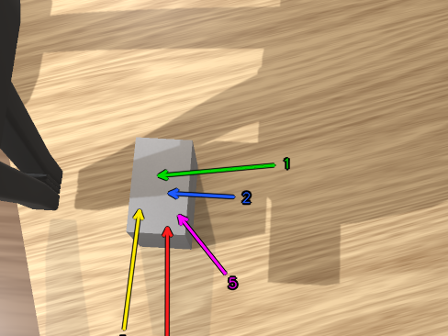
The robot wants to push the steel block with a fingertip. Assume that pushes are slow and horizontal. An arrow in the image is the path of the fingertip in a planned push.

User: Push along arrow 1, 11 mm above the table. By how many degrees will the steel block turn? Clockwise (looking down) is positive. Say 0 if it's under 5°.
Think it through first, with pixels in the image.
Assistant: The push goes from (273, 165) to (159, 175).
In the image, it goes mostly left.
The center of mass is at (165, 196). Projected to the push's height, it's at (167, 200).
The push's line passes above the center of mass.
Pushing left, above the center of mass, turns it counterclockwise.
Answer: -25
